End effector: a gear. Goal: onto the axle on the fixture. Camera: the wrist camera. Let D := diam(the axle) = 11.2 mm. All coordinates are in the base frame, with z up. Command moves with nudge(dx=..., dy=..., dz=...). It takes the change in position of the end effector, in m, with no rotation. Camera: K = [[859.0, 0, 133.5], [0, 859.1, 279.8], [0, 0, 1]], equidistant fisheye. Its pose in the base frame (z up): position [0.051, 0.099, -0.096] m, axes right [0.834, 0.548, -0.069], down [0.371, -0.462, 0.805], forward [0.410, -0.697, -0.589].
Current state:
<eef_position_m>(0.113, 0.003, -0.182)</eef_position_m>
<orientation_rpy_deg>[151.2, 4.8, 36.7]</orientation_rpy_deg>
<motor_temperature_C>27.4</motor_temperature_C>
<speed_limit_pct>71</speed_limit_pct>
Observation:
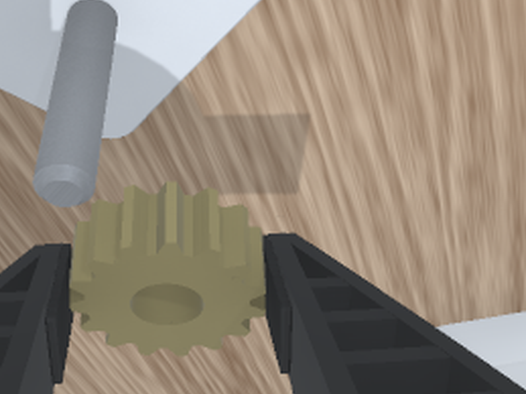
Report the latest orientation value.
[151.2, 4.8, 36.7]
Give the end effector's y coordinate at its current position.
0.003 m
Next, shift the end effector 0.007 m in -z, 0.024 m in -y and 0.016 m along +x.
nudge(dx=0.016, dy=-0.024, dz=-0.007)
